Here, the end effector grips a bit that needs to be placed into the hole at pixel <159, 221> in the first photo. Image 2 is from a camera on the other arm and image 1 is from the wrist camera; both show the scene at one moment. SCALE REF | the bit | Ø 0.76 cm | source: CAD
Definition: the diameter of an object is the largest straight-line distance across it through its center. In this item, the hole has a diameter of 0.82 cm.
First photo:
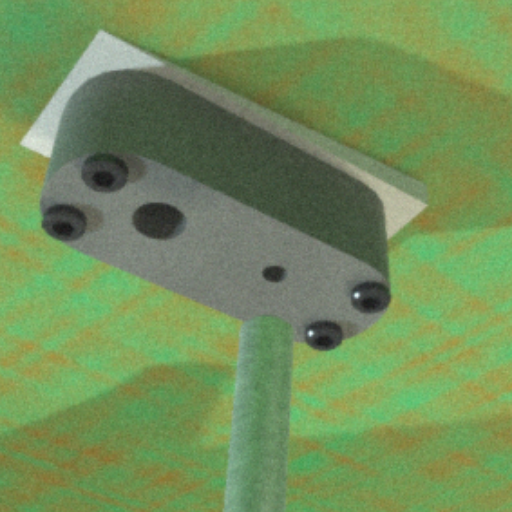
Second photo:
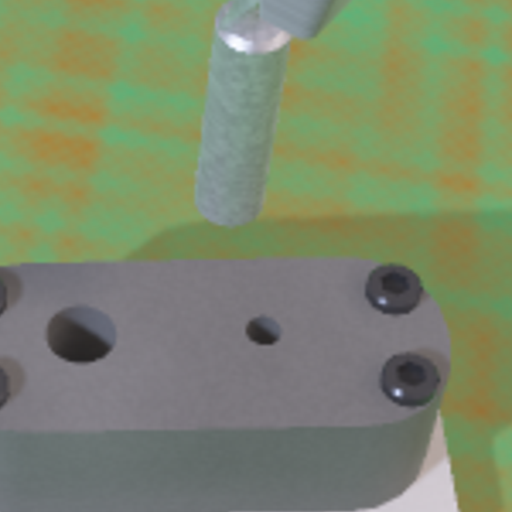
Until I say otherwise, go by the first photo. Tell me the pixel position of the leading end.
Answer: [267, 327]
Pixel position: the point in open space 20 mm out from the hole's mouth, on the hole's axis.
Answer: [144, 329]
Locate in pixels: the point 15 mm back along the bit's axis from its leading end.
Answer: [260, 422]
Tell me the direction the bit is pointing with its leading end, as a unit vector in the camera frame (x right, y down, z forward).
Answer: [0.02, -0.76, 0.65]
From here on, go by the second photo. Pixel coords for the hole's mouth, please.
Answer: [81, 334]
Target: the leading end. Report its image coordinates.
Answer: [228, 202]
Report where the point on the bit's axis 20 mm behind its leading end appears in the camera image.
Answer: [245, 85]
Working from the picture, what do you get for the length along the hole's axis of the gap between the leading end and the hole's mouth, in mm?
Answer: 16.0 mm
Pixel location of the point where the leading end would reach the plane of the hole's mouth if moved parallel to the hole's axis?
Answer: [217, 291]
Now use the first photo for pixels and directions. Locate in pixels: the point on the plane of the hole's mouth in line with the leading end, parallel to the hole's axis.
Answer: [270, 242]
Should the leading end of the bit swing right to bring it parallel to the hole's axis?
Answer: no
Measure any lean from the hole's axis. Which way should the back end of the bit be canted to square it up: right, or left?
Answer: It should be canted right.
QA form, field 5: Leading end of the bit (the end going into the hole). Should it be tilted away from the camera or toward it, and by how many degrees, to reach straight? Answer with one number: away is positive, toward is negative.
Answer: 3°
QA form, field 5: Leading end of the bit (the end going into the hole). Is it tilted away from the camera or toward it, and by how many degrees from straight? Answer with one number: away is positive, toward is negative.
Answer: -3°
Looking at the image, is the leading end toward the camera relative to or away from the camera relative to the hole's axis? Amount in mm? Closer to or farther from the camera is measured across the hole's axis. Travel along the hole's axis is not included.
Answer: away, 2.6 mm
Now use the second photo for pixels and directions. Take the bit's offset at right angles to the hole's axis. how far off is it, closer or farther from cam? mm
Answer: farther, 7.7 mm
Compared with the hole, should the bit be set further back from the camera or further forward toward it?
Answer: Further forward
